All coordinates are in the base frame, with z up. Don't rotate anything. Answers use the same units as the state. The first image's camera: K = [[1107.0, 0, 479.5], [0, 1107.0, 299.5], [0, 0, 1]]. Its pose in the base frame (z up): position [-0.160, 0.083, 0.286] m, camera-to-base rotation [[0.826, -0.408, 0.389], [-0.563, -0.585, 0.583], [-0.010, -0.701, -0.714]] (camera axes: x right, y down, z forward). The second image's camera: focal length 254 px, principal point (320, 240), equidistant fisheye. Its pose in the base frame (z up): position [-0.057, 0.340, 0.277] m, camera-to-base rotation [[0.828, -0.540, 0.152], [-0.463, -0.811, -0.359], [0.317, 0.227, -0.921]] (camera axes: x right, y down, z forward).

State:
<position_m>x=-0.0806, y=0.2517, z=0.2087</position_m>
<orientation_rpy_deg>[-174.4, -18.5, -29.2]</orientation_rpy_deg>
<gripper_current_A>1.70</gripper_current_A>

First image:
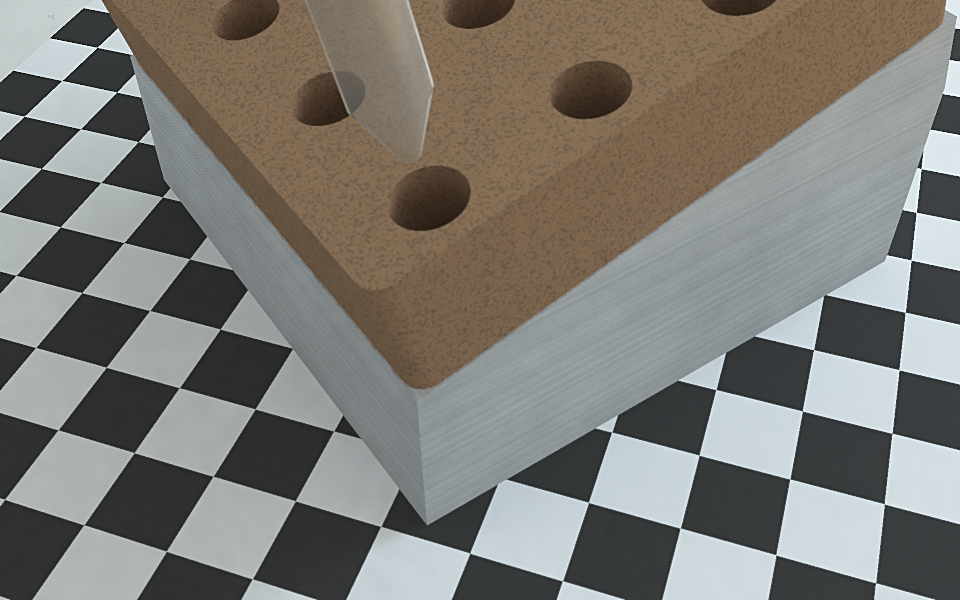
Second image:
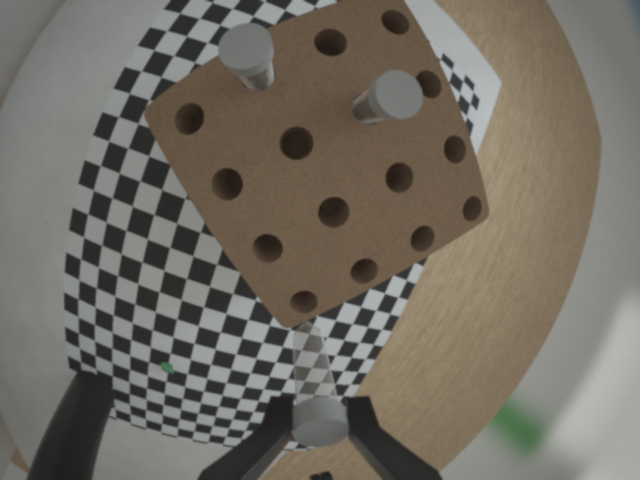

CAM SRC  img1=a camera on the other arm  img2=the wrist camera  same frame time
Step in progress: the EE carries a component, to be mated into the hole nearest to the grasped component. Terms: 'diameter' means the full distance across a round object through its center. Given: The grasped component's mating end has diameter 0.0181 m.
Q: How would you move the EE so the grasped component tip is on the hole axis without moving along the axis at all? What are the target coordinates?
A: x=-0.0786, y=0.2559, z=0.2092
